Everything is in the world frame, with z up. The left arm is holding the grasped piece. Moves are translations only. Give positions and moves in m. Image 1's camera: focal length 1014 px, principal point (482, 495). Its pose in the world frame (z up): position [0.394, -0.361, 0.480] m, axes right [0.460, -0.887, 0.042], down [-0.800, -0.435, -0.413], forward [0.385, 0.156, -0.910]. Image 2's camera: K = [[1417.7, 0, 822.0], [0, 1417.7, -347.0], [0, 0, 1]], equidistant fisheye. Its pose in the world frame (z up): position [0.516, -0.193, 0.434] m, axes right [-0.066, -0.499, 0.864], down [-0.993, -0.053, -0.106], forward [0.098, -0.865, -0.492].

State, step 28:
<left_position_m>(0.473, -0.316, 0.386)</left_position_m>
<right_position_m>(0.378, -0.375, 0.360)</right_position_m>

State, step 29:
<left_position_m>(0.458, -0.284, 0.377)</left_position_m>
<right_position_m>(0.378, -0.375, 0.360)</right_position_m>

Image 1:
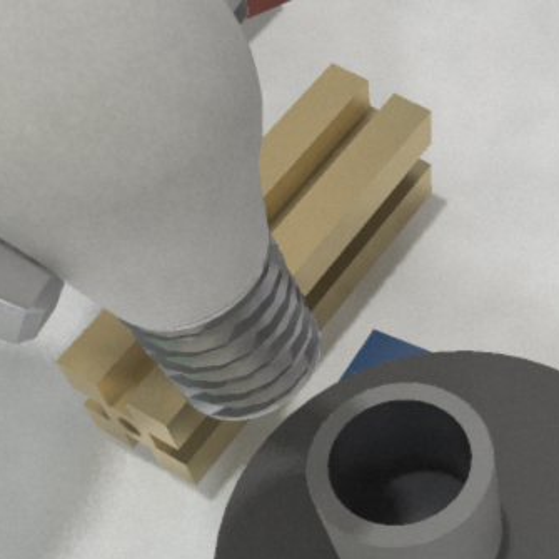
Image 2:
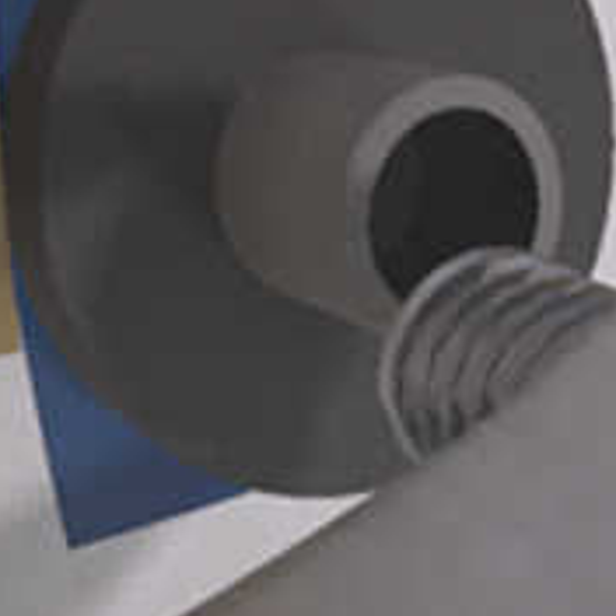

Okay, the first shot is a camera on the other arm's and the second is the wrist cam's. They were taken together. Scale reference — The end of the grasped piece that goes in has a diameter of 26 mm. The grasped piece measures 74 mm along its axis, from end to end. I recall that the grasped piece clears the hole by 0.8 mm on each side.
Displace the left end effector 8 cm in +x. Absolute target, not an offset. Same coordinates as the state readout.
(0.538, -0.284, 0.377)

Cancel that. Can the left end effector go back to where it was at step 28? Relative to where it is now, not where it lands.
(0.015, -0.032, 0.009)
